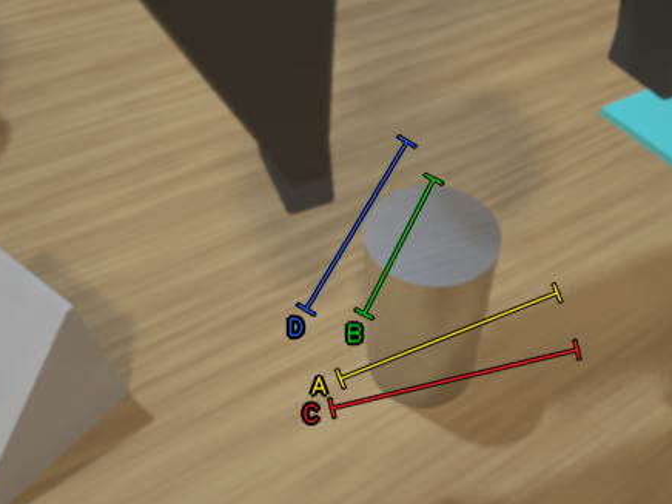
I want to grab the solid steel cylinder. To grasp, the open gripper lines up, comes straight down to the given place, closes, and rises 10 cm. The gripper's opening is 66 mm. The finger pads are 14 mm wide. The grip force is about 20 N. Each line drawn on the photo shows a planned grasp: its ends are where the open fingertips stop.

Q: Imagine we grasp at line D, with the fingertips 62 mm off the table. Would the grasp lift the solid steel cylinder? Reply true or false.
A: false
